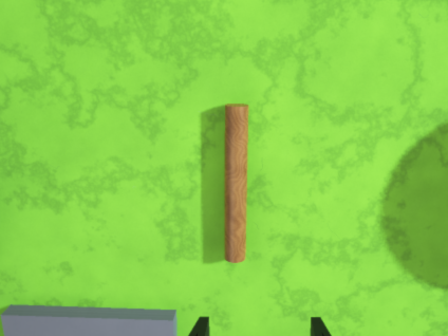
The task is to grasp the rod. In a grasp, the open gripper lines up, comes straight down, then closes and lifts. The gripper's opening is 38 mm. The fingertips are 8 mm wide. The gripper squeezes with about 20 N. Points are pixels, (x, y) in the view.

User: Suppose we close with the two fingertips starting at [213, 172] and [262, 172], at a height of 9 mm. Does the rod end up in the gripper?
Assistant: Yes
